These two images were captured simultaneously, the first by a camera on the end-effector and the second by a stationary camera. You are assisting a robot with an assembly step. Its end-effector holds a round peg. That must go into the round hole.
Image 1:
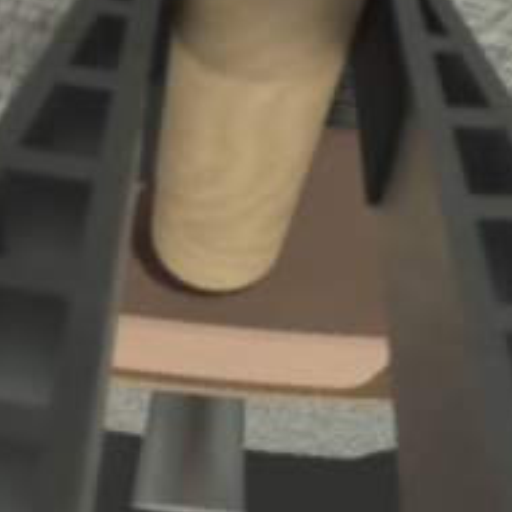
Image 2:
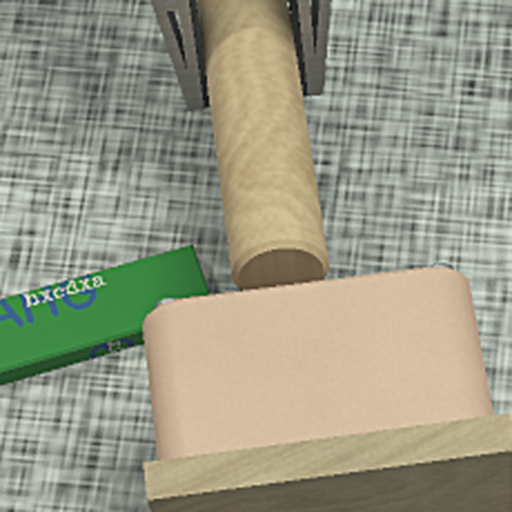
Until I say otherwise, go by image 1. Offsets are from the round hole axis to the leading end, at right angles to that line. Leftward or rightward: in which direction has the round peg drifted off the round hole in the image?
Rightward
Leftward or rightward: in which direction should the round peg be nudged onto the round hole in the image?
Leftward
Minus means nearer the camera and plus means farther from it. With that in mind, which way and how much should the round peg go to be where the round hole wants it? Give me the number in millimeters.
+4.6 mm
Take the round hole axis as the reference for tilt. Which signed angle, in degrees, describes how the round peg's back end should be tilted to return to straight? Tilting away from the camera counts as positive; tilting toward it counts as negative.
-6.4°
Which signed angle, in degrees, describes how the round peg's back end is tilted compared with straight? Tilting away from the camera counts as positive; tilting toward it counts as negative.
+6.4°
